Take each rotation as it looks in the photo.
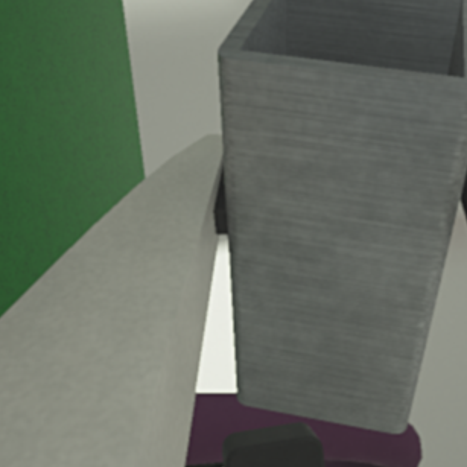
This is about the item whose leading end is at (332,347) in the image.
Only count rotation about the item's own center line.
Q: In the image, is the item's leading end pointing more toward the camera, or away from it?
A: away
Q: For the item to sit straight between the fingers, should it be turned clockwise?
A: no
